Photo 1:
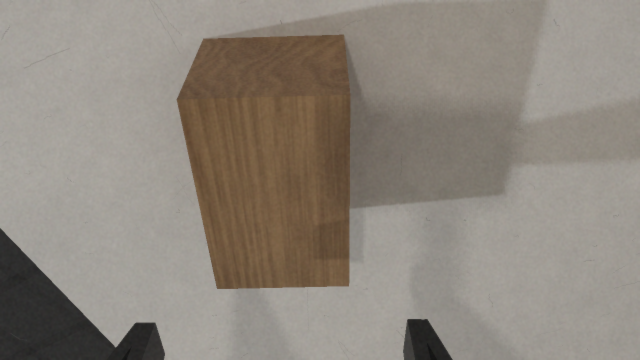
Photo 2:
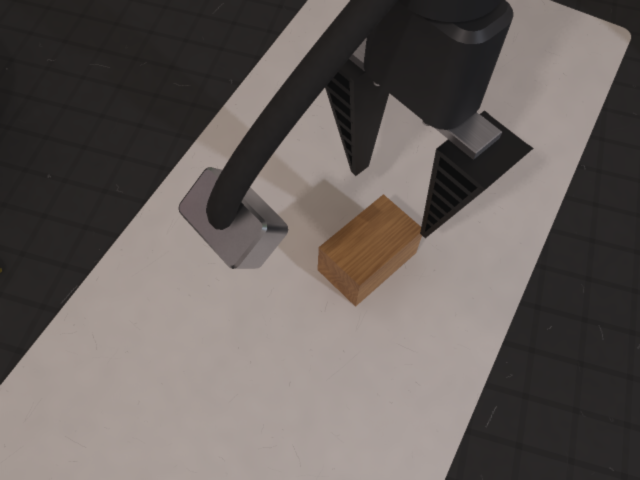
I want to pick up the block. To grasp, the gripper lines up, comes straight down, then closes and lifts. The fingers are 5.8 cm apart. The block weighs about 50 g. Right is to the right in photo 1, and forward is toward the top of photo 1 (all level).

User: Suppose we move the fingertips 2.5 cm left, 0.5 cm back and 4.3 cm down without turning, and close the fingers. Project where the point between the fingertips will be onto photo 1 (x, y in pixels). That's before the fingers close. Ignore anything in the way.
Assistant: (209, 230)

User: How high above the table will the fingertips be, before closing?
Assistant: 1.9 cm

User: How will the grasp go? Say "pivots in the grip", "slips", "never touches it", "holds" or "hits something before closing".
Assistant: hits something before closing

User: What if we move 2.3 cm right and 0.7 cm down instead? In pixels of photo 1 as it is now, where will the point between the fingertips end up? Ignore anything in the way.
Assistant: (378, 313)

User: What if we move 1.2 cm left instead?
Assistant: (233, 337)

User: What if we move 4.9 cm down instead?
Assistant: (290, 205)

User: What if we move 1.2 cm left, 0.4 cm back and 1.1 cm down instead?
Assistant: (240, 311)

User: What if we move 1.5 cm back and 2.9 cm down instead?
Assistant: (289, 287)
